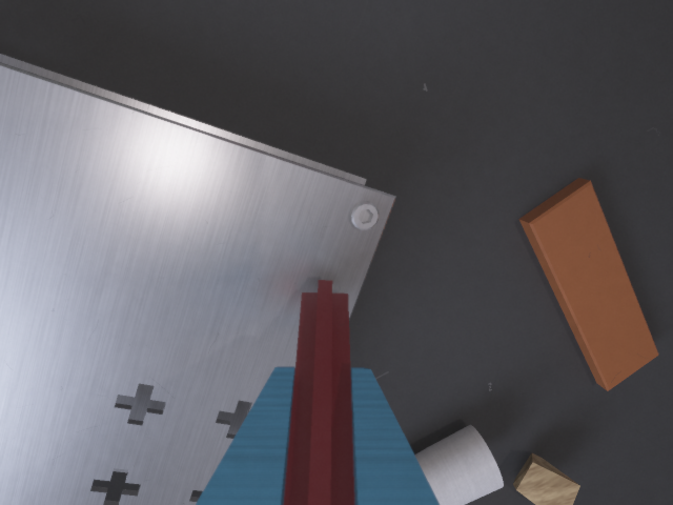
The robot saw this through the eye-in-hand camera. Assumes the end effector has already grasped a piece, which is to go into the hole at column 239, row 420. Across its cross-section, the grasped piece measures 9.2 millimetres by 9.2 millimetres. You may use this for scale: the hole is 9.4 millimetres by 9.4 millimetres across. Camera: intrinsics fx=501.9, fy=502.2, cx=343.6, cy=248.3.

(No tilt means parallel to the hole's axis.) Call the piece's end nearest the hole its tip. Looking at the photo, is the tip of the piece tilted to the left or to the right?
To the right.

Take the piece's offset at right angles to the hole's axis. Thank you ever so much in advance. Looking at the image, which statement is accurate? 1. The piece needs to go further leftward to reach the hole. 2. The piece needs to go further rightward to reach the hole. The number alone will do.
1

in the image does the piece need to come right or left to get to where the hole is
left

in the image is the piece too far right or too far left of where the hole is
too far right

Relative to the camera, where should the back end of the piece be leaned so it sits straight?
Toward the camera

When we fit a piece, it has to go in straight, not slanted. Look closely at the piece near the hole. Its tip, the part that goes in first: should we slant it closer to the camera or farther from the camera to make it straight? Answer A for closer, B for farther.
B

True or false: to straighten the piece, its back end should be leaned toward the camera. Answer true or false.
true

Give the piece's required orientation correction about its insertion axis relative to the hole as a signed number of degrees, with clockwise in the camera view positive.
20°

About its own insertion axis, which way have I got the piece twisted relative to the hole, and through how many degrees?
Counterclockwise, through 20 degrees.

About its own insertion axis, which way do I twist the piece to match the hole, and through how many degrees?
Clockwise, through 20 degrees.

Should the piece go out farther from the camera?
Yes

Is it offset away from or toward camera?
Toward
